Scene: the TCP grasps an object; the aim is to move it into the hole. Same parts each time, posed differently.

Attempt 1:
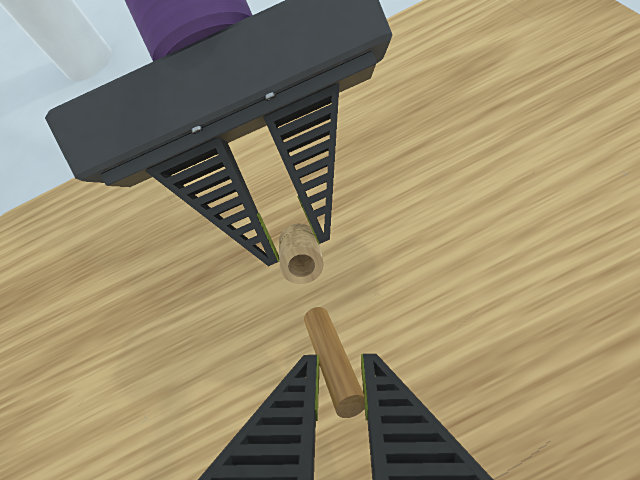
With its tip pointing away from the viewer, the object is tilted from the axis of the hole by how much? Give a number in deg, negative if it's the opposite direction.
-1

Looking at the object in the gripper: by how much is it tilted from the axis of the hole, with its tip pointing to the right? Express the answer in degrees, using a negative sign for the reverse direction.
-9

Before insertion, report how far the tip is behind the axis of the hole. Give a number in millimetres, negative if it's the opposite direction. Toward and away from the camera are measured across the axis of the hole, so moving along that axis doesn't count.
14

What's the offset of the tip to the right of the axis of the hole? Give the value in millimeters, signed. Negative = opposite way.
3
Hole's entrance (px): [301, 265]
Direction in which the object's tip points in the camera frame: [-0.27, -0.48, 0.84]
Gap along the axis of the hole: 19 mm

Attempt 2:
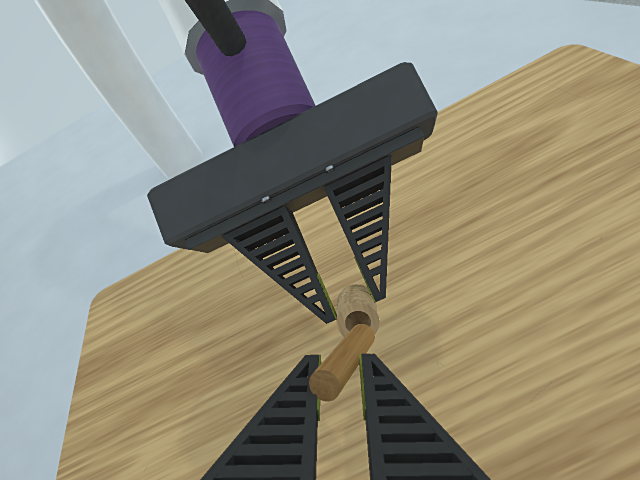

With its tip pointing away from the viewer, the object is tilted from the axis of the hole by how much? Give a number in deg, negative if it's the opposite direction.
10

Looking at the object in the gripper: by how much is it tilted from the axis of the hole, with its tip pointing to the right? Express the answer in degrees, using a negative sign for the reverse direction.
17

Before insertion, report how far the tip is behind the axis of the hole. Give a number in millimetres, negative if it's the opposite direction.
0

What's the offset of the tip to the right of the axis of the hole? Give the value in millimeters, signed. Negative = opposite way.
2
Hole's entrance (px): [358, 322]
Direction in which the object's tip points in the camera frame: [0.34, -0.14, 0.93]
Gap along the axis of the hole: 13 mm

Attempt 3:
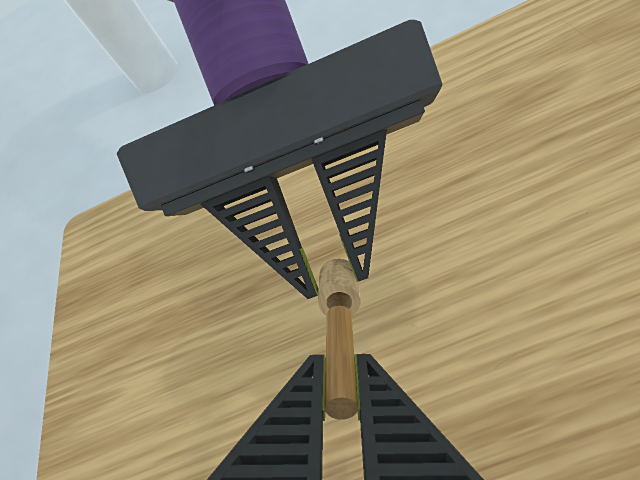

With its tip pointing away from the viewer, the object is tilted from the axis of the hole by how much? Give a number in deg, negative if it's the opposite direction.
0

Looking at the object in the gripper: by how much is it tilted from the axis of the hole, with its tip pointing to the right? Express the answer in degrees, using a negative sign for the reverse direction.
0

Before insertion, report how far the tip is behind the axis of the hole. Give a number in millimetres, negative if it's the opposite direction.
-4

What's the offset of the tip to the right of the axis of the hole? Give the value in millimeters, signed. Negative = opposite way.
0
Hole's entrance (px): [339, 302]
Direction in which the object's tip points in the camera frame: [0.01, -0.50, 0.87]
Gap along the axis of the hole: 15 mm

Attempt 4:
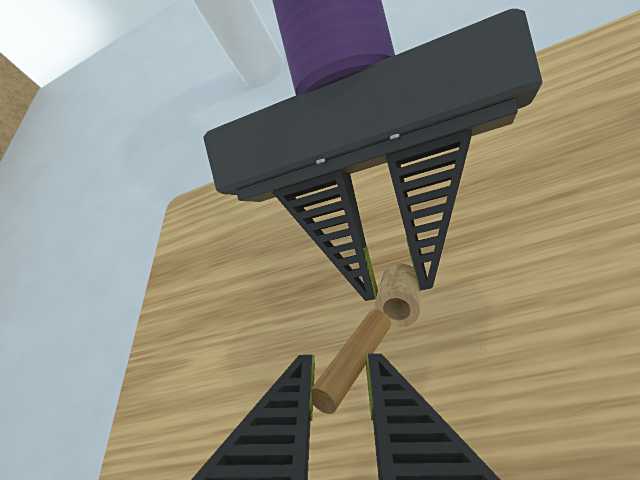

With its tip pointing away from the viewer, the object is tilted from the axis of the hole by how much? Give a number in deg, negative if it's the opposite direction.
-2

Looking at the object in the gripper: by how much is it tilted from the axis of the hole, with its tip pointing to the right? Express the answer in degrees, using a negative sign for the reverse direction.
15

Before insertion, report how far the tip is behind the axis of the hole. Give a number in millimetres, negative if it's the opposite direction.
0

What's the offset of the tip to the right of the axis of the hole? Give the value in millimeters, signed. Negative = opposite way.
-6
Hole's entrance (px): [396, 309]
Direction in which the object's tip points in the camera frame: [0.50, -0.43, 0.75]
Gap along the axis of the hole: 10 mm

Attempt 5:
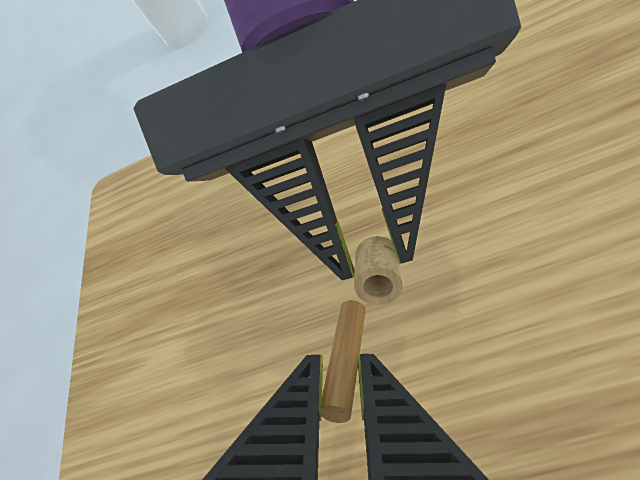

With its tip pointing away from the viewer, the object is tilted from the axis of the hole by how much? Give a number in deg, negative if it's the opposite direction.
-5

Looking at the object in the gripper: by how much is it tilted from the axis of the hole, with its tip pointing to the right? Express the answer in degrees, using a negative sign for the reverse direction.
5

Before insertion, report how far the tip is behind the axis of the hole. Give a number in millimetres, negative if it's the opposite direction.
11

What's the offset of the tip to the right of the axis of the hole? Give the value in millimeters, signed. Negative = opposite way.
-10
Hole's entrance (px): [378, 286]
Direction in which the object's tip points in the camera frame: [0.17, -0.62, 0.76]
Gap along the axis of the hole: 2 mm

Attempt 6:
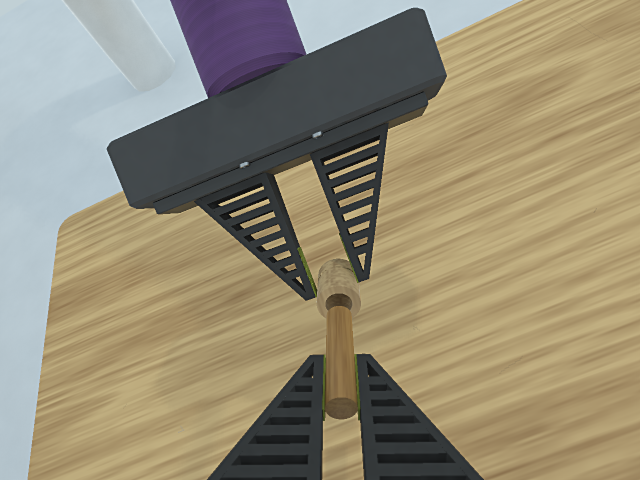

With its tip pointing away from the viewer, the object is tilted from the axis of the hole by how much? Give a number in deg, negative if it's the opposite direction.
0

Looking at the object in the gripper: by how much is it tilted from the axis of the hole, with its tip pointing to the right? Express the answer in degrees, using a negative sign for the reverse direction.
0

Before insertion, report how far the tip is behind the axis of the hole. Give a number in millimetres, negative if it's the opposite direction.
0

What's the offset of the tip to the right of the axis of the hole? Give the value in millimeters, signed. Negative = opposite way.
0
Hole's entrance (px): [338, 304]
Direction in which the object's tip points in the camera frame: [0.01, -0.49, 0.87]
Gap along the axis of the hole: 8 mm
